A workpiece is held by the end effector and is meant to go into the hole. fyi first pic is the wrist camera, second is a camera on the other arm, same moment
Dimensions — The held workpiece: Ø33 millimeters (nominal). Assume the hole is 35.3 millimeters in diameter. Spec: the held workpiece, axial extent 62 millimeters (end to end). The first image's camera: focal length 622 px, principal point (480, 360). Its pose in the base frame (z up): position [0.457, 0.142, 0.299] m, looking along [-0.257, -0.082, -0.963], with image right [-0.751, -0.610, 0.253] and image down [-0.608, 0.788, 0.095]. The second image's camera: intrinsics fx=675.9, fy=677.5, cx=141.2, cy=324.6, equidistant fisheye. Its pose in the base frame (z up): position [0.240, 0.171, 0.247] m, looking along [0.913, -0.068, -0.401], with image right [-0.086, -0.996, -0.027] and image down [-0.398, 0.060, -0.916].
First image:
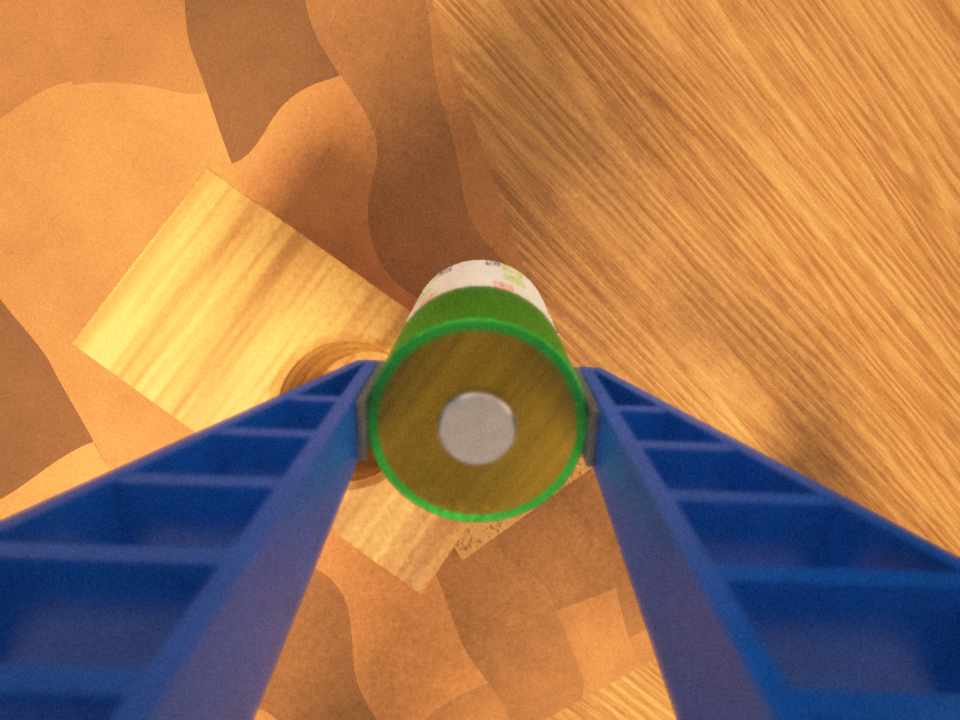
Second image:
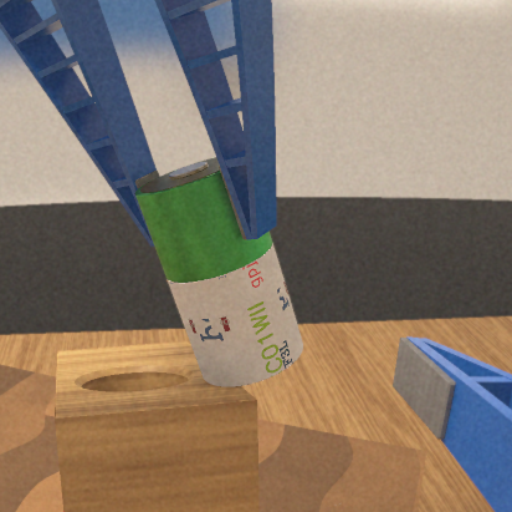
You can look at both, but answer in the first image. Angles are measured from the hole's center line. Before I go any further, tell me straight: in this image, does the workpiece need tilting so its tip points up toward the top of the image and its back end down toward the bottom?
No
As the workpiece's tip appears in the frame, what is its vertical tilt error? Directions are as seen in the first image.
Tip tilted up
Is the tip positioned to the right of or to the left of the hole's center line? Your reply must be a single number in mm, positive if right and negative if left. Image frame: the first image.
+33.2
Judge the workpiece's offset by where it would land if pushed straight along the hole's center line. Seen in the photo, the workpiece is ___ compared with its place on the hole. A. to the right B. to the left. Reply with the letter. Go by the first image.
A
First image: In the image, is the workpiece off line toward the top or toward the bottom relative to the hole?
Toward the top
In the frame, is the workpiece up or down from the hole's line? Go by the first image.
It's up from the line in the frame.
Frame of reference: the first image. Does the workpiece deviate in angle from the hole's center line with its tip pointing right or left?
right
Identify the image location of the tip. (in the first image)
(480, 327)
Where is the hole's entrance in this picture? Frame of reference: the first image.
(345, 410)
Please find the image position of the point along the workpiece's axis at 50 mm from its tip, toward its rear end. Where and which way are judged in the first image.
(477, 400)
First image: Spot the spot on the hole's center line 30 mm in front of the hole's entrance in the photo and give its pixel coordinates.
(317, 412)
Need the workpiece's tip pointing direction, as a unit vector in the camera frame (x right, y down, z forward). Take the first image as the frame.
[0.01, -0.29, 0.96]
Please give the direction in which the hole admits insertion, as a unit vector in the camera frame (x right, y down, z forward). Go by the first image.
[-0.03, 0.07, 1.00]
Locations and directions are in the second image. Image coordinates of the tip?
(252, 359)
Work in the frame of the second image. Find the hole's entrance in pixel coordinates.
(134, 377)
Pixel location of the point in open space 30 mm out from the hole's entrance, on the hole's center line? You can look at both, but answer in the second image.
(128, 285)
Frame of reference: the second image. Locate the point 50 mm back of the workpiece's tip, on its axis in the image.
(201, 208)
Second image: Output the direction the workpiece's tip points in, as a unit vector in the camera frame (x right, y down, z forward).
[0.35, 0.88, 0.33]
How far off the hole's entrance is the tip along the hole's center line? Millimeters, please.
5.8 mm
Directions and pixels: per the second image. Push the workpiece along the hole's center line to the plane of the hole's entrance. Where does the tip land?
(253, 377)
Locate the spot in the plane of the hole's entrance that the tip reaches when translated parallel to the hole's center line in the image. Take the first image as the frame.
(479, 330)
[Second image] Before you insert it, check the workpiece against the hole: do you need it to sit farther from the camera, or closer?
Farther
